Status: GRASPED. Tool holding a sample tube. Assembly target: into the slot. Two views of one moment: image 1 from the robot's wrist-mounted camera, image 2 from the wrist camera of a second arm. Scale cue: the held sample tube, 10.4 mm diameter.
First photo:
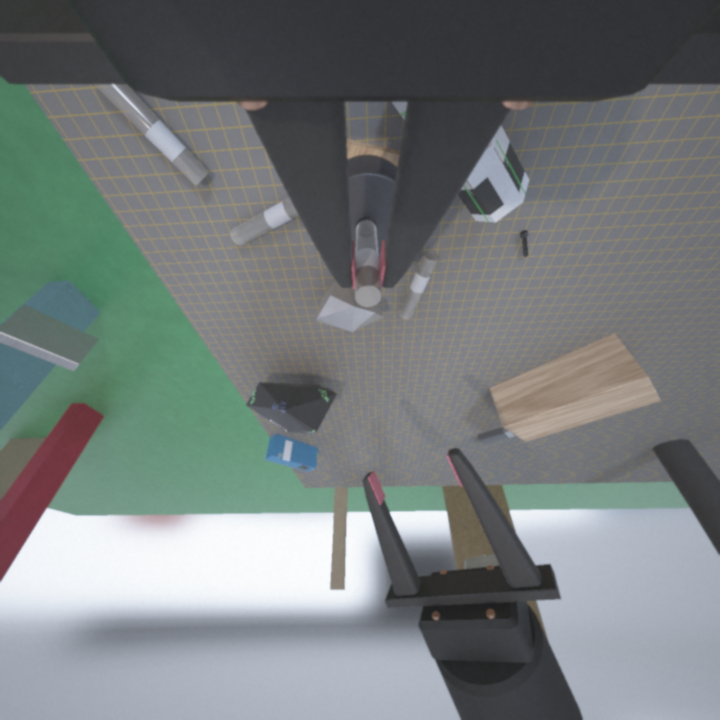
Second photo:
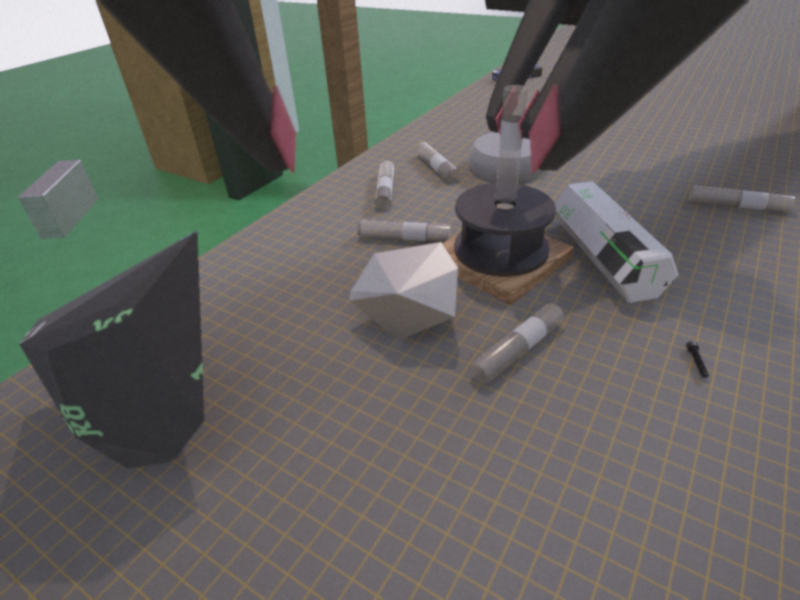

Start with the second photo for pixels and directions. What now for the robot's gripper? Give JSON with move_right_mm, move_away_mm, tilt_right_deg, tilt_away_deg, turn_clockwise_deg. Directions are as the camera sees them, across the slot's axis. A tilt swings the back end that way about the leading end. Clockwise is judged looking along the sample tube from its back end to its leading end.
{"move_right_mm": -0.1, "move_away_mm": -0.3, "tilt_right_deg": 0, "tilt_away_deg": 0, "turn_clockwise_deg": 0}
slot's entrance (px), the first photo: x=366, y=227
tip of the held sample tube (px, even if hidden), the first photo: x=366, y=229
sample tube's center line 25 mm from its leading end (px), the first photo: x=366, y=256
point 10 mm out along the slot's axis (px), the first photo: x=366, y=237
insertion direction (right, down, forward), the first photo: [0.00, -0.77, 0.63]
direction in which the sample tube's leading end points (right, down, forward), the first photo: [0.00, -0.77, 0.63]
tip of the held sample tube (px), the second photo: x=505, y=198
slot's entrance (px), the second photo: x=505, y=203
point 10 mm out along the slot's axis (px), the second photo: x=506, y=185
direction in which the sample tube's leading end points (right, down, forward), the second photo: [0.04, 0.78, 0.62]
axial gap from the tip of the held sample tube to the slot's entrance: 2.9 mm
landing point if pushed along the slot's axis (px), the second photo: x=505, y=203
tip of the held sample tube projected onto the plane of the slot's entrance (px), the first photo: x=366, y=226
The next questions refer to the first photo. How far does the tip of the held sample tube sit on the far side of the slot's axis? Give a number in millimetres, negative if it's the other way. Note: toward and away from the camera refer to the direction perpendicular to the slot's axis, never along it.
-0.3
